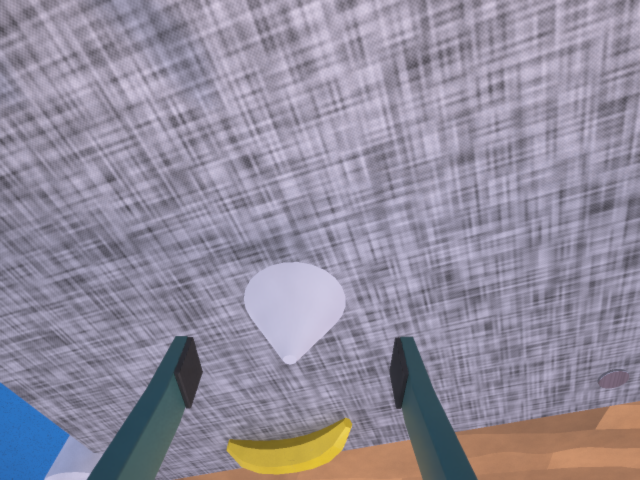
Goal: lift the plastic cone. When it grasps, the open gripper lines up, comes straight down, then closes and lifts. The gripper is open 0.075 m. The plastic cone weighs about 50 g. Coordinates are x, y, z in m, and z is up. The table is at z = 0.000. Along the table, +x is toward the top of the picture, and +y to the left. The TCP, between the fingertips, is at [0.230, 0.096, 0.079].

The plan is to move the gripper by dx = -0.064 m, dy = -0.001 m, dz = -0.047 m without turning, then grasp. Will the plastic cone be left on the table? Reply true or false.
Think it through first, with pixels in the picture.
Open fingertips: [242, 361] and [368, 361]
Their height above the table: 0.032 m
Way in: clear.
The fingers overlap it by 0.007 m from their tips.
They meet a corner or a slope.
That's too steep for friction to hold.
Answer: true

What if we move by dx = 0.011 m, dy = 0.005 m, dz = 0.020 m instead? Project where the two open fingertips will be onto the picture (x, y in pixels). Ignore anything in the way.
[160, 382] and [390, 382]

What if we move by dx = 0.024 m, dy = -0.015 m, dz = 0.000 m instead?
[229, 309] and [442, 310]

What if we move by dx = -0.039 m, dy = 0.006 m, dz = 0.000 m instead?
[201, 411] and [369, 412]
